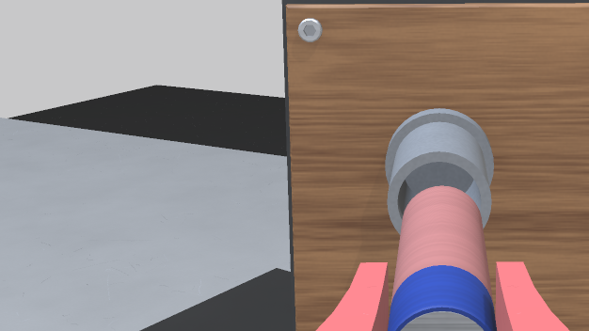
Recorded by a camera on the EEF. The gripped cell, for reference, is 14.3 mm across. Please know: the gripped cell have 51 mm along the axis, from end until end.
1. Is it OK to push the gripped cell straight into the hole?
Yes. It's lined up and straight, so slide it straight in.
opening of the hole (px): (439, 202)
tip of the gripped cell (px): (442, 223)
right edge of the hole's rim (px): (481, 202)
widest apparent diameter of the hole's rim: 83 px
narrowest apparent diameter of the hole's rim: 80 px
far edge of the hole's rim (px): (439, 242)
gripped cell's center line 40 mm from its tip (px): (442, 324)
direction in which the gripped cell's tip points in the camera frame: [0.00, -0.15, 0.99]
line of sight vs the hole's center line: 18 degrees
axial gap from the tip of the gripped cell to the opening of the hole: 0.0130 m
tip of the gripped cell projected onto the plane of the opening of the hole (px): (441, 201)
